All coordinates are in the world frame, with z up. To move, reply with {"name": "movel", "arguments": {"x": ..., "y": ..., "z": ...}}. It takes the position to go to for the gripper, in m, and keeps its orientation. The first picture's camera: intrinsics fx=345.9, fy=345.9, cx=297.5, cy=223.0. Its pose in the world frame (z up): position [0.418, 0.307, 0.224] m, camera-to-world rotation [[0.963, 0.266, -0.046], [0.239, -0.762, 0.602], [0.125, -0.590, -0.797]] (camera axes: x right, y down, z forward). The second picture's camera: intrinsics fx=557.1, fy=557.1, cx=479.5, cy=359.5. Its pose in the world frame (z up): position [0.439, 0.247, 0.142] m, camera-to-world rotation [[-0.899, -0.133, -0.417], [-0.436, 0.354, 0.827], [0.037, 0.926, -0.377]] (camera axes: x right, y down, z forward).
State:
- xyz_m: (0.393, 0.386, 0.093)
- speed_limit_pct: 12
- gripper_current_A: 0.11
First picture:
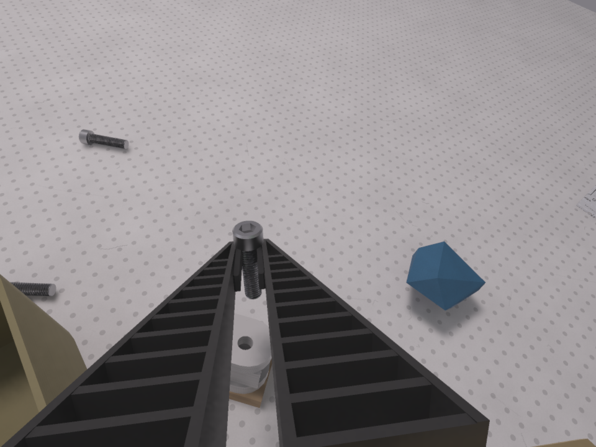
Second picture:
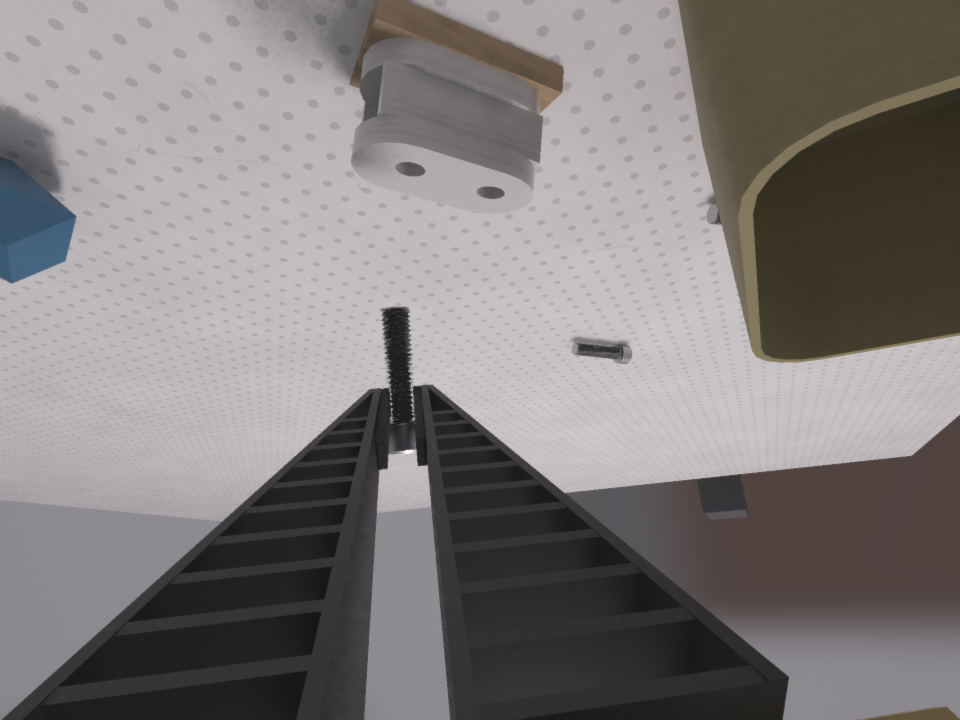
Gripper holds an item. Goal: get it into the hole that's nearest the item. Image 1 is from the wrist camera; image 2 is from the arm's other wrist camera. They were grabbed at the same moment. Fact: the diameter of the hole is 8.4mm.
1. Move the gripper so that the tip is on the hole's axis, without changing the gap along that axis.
{"name": "movel", "arguments": {"x": 0.393, "y": 0.385, "z": 0.093}}
